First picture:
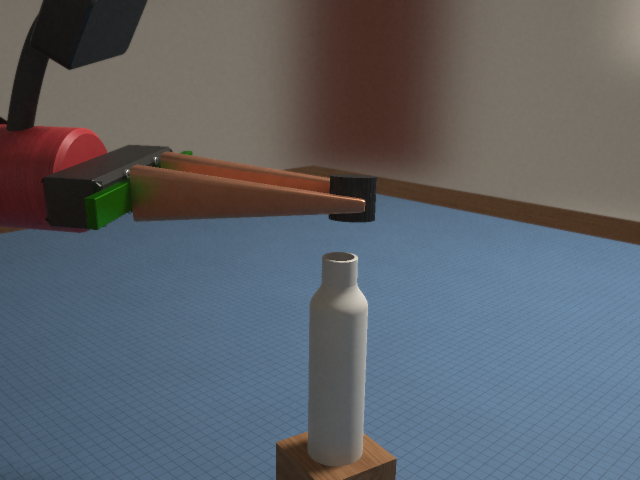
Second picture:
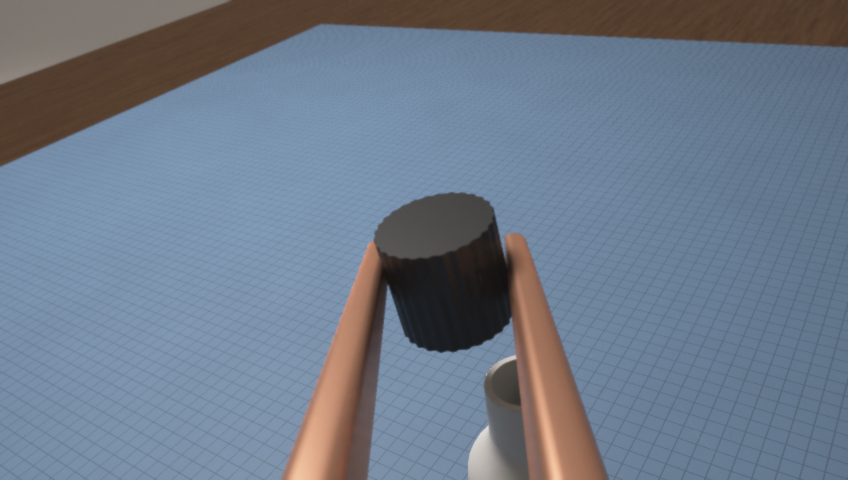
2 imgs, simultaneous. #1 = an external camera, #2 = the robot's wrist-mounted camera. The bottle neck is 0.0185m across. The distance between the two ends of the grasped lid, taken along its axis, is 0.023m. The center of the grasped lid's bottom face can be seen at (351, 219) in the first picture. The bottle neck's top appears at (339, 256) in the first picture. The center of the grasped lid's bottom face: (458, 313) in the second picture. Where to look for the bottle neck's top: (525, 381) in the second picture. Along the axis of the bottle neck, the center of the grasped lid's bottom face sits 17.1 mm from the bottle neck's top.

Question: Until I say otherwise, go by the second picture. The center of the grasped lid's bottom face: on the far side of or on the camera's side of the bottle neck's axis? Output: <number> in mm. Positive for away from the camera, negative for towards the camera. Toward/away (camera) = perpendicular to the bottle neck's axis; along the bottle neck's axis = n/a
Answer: 4

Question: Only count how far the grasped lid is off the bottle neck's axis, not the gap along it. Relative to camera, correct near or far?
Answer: Near

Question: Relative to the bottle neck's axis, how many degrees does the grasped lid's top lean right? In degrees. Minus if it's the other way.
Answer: -6

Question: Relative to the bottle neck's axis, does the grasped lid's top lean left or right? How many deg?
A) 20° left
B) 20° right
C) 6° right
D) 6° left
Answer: D

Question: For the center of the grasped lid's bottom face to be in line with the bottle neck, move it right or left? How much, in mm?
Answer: 13 mm right

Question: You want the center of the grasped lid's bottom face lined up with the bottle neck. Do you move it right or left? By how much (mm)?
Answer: 13 mm right

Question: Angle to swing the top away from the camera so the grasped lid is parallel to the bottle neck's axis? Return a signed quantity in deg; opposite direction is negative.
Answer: 0

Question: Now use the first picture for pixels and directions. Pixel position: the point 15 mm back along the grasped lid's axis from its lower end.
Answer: (352, 190)

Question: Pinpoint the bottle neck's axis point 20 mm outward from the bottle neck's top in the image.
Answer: (340, 219)

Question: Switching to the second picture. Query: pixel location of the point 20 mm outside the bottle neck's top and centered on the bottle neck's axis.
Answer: (519, 307)

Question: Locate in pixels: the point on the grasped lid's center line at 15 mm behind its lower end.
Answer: (442, 255)

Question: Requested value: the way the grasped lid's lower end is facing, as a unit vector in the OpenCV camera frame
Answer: [0.24, 0.84, 0.49]

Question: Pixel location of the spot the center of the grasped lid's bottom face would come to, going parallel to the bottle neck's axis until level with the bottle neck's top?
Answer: (466, 375)

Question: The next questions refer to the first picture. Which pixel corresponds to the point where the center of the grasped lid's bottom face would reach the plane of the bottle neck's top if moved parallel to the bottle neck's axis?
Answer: (350, 250)

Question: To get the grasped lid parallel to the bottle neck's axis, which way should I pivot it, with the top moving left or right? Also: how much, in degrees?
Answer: 1° left
